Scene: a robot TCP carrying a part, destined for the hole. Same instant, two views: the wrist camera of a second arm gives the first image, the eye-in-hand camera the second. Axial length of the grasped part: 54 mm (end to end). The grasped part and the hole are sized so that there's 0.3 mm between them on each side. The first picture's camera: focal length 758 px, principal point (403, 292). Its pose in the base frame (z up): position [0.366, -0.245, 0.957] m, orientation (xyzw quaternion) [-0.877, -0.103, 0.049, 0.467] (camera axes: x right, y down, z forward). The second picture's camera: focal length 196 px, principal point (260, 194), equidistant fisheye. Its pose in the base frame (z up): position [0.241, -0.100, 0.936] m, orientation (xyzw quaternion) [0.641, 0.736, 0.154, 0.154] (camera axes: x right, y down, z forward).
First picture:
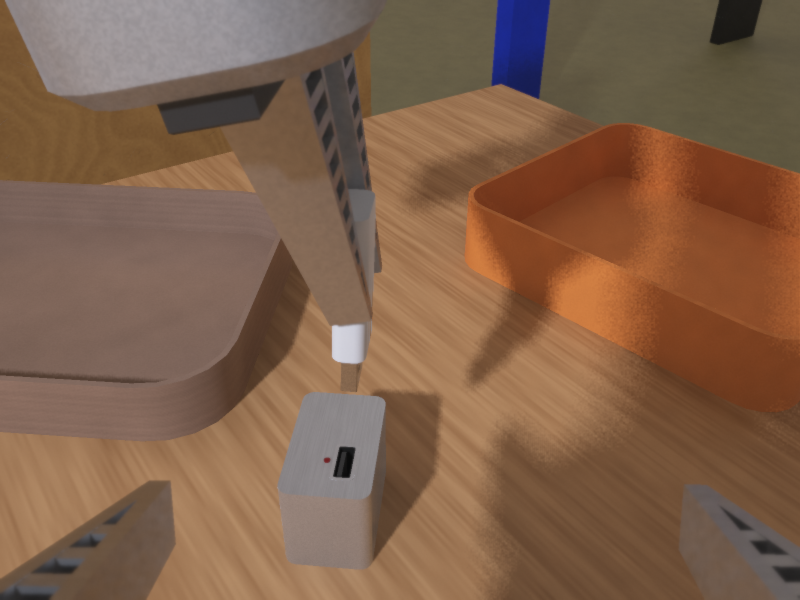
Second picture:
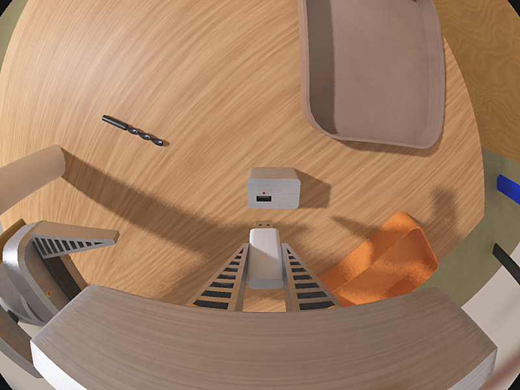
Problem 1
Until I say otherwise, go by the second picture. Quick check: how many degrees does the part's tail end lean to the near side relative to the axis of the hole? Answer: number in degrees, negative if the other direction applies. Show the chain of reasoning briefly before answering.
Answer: If it were straight, the part would be seen about 33° from end-on
It's seen about 35° from end-on
Its tail end leans 35 - 33 = 2° to the far side, so its tip points to the near side
So: -2

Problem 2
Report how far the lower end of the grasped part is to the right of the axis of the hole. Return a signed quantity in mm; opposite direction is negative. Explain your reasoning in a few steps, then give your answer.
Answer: Tip at (264, 222), hole at (263, 198)
Gap along the axis ≈ 32.8 mm
Pushed straight in, it lands at (264, 201)
Its miss has a component of 0.7 px right
Scale that way ≈ 1.17 px/mm
Offset = 0.7 / 1.17 = 0.6 mm
So: +0.6

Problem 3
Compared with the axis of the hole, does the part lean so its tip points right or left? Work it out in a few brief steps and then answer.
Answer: Tip at (264, 222)
50 mm back along its center line: (265, 278)
If it were straight, that would be at (262, 276)
The difference has a component of 3.0 px right
At about 1.98 px/mm, that's 3.0 / 1.98 = 1.5 mm
Its tail end leans asin(1.5 / 50) = 2° that way, so its tip points left
So: left

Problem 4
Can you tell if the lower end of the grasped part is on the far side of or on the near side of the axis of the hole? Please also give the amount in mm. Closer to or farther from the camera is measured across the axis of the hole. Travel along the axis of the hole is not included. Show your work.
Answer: The second picture: tip at (264, 222), hole at (263, 198)
The first picture: tip at (351, 378), hole at (344, 461)
Let g be the gap along the axis, d the offset away from the second picture's camera, and s the offset to the right in the second picture
s ≈ 0.6 mm
In the second picture it looks 17.2 mm out along the axis: 0.44 g + 0.9 d = 17.2
In the first picture it looks 22.6 mm out along the axis: 0.69 g - 0.15 d + 0.71 s = 22.6
Solving: g = 32.8 mm, d = 3.1 mm
So: 3.1 mm to the far side

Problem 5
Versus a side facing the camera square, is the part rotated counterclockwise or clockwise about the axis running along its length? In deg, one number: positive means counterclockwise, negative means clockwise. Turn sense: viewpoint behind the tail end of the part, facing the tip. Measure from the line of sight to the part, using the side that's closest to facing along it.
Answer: -1
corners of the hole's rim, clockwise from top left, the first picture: (339, 446), (356, 447), (349, 478), (332, 477)
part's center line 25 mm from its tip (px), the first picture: (353, 303)
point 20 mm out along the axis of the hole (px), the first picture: (342, 412)
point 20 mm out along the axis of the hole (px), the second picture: (263, 210)
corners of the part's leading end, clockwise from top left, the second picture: (255, 220), (272, 220), (272, 225), (255, 225)
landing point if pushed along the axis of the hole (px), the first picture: (354, 461)

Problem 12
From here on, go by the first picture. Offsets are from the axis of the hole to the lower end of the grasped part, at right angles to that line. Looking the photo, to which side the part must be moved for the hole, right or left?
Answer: Left
